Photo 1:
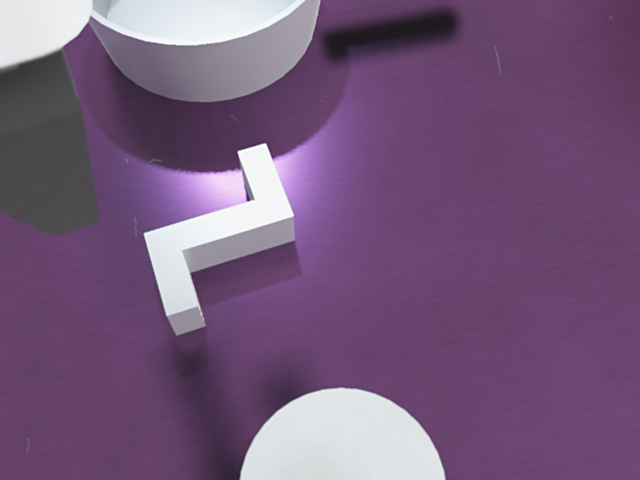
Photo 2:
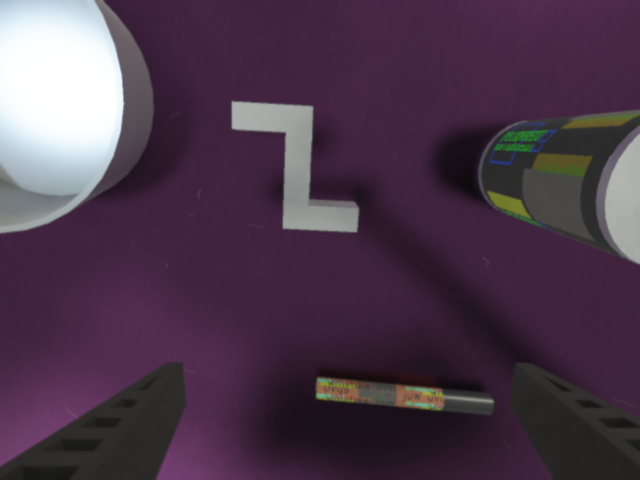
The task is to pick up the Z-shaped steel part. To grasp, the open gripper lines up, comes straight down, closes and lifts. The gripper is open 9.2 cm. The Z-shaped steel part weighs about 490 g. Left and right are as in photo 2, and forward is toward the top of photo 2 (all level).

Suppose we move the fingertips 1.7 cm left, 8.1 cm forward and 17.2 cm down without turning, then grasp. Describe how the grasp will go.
It's held firmly, and lifts cleanly.
